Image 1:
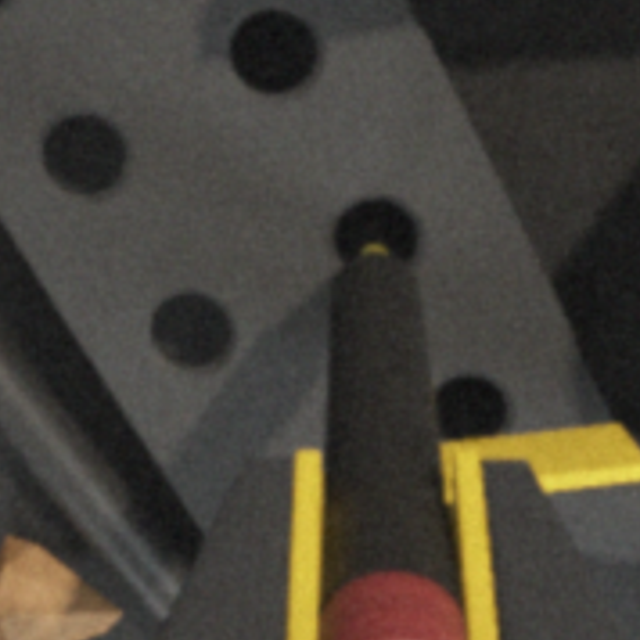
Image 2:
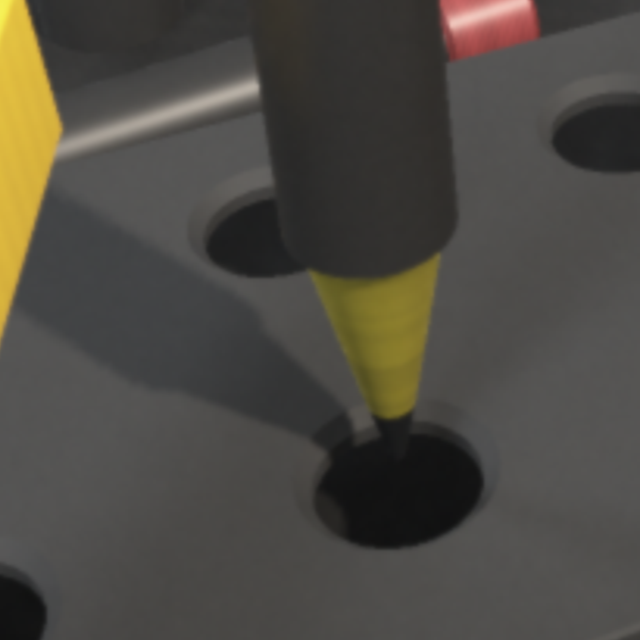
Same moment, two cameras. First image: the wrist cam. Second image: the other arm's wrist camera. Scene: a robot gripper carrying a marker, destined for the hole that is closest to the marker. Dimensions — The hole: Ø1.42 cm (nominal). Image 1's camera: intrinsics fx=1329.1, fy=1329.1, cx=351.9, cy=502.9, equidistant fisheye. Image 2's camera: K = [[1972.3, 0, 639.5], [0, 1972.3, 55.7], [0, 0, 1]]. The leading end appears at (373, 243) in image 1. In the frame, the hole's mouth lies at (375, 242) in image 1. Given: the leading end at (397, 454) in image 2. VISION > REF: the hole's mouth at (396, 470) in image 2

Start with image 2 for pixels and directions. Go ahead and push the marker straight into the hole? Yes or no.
Yes. It's lined up and straight, so guide it straight in.
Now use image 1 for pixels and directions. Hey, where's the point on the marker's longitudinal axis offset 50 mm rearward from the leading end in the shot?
(378, 359)
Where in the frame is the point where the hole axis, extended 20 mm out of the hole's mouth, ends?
(377, 282)
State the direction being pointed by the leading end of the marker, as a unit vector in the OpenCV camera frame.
[0.00, -0.48, 0.88]
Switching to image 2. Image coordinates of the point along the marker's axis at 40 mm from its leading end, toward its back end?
(350, 50)
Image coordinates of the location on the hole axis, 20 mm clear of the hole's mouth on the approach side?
(373, 286)
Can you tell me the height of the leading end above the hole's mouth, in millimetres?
1 mm
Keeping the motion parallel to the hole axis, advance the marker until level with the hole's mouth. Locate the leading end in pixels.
(399, 467)
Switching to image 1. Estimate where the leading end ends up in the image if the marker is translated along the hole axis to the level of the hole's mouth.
(372, 241)
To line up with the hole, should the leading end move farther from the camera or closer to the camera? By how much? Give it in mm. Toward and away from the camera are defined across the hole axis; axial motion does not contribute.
0 mm
